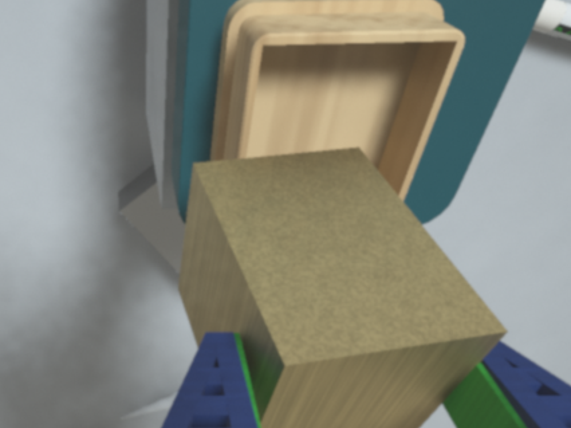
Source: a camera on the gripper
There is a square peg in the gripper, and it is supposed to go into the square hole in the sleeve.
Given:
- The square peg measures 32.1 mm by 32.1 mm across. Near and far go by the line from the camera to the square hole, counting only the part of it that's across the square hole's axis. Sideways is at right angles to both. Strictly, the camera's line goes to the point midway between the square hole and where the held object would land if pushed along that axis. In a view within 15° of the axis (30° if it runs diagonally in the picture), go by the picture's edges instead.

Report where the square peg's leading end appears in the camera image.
[259, 225]
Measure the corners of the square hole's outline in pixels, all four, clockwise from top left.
[262, 45], [457, 40], [391, 216], [236, 220]
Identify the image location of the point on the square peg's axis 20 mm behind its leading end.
[295, 294]
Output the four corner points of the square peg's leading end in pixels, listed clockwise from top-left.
[193, 163], [358, 146], [310, 271], [177, 289]
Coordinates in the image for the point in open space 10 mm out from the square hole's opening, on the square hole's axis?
[351, 163]
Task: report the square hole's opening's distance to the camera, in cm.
11.9 cm
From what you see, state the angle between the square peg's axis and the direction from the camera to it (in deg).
46
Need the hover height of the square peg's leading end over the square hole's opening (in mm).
6.4
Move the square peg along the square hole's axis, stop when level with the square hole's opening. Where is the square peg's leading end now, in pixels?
[253, 209]
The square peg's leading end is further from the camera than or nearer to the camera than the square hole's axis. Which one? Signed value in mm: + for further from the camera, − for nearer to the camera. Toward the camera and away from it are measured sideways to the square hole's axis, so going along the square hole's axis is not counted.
3.5
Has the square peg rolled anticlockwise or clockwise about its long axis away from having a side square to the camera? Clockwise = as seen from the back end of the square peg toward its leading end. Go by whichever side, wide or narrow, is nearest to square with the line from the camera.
clockwise
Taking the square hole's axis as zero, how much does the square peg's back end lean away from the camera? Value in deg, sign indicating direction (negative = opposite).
11
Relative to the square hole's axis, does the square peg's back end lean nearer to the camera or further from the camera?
further
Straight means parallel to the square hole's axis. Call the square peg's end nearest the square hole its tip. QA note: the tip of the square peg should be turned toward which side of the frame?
Right
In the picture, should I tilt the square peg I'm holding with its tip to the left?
No
